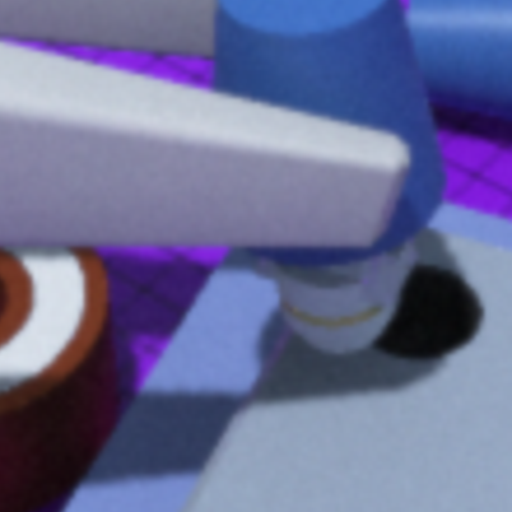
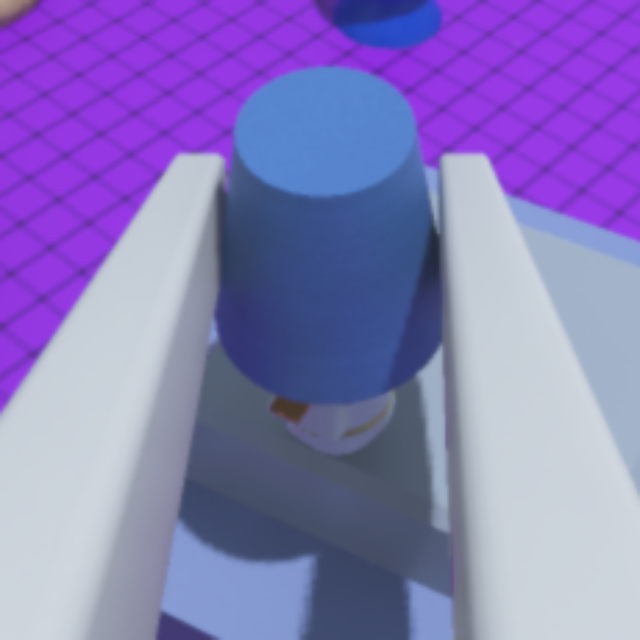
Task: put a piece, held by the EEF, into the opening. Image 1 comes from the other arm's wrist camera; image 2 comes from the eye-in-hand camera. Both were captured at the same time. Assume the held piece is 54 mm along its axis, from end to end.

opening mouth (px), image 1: (417, 310)
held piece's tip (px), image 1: (341, 322)
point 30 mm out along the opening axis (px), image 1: (424, 137)
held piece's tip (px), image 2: (337, 419)
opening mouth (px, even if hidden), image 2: (326, 363)
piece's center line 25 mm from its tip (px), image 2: (332, 297)
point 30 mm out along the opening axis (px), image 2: (329, 202)
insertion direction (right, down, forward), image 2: [-0.04, 0.82, 0.57]
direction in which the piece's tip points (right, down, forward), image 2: [0.00, 0.77, 0.63]
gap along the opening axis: 0.6 mm
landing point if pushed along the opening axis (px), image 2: (337, 422)
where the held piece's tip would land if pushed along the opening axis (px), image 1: (341, 325)

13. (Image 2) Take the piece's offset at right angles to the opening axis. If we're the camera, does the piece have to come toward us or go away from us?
away from us

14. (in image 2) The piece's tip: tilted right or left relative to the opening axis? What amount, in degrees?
2.3° right

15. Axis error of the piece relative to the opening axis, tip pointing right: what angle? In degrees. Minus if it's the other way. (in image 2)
2.3

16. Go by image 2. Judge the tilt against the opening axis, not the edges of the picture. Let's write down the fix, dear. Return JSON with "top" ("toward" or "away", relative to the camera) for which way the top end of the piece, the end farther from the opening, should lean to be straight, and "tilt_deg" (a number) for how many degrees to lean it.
{"top": "away", "tilt_deg": 4.3}

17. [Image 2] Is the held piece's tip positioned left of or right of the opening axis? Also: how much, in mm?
1.7 mm right

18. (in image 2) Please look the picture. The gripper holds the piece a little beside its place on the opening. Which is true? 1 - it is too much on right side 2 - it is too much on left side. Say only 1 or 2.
1
